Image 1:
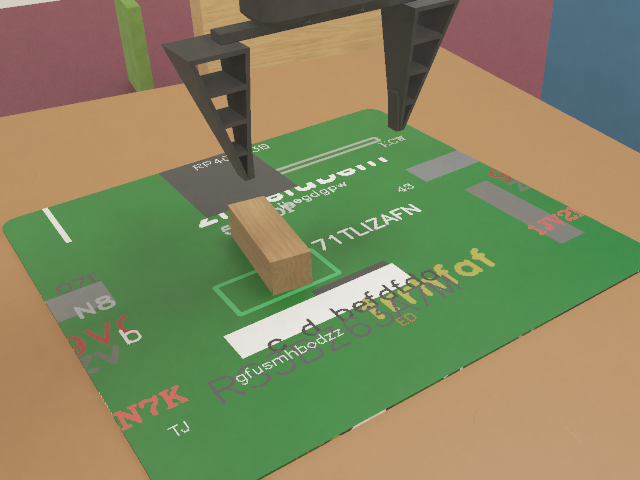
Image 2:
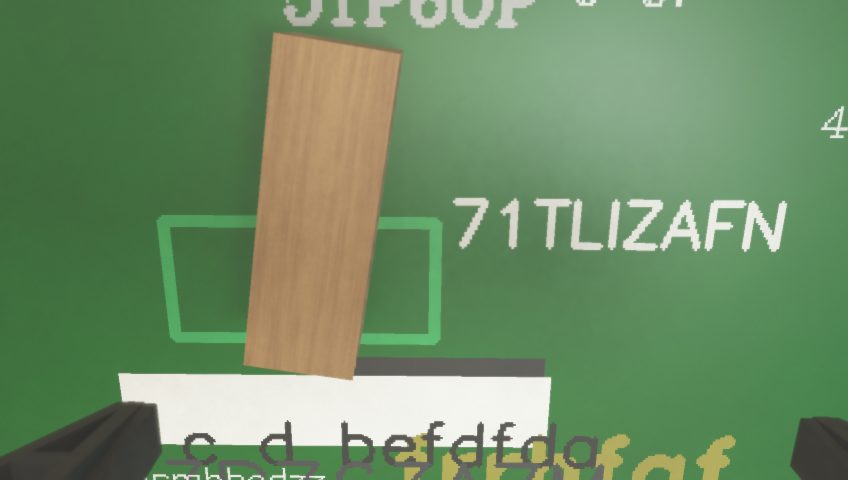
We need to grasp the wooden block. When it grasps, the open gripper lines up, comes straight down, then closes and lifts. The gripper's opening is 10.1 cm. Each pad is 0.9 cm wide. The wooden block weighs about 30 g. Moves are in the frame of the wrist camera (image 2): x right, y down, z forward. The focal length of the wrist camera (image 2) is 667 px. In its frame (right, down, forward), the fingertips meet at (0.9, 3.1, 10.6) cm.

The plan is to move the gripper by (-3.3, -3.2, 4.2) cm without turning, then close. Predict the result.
The fingers miss it, and close on air.

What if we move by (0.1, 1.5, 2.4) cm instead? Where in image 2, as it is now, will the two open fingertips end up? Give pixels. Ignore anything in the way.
(217, 466) and (731, 477)

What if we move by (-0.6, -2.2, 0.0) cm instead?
(120, 286) and (752, 300)

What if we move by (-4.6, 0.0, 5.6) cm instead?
(64, 362) and (479, 371)

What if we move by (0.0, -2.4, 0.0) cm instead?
(162, 276) and (794, 291)
